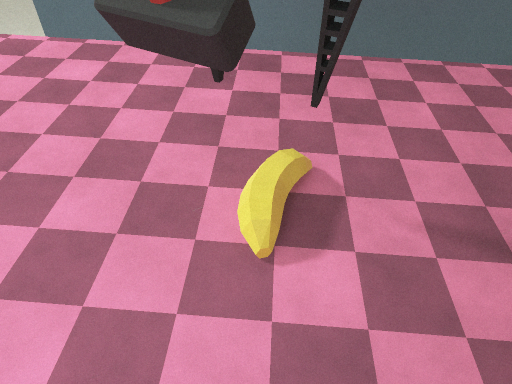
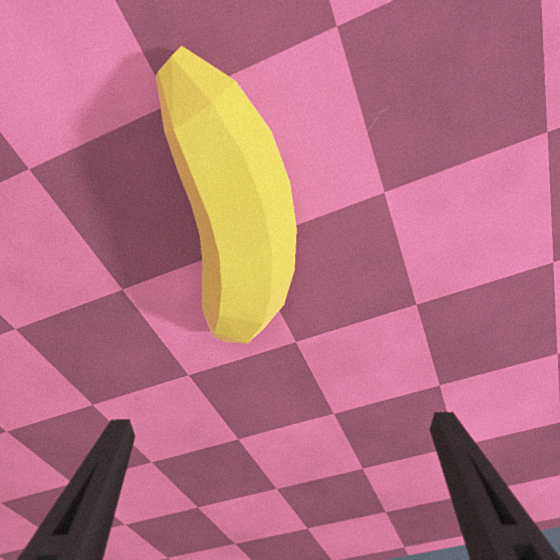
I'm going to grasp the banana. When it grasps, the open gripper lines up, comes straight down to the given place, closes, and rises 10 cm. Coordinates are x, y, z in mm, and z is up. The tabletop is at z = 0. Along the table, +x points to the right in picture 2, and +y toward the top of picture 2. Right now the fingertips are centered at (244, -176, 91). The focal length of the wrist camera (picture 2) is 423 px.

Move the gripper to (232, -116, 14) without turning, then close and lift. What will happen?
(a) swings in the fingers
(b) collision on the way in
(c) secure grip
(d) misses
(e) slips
e
